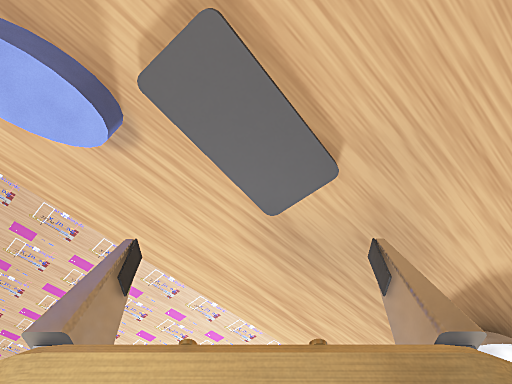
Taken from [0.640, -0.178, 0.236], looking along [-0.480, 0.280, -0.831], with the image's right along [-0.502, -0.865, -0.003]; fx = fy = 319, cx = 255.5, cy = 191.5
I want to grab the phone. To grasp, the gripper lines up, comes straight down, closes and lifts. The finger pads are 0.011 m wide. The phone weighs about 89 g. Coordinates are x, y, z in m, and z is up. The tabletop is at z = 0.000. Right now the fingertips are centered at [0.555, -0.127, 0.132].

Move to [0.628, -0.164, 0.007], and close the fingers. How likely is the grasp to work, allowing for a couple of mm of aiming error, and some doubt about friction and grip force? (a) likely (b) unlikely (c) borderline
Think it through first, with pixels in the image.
Open fingertips: [165, 12] and [328, 12]
Their height above the table: 0.007 m
Way in: clear.
The fingers overlap it by 0.003 m from their tips.
They only catch its edge, so the first finger pushes it aside.
Answer: b
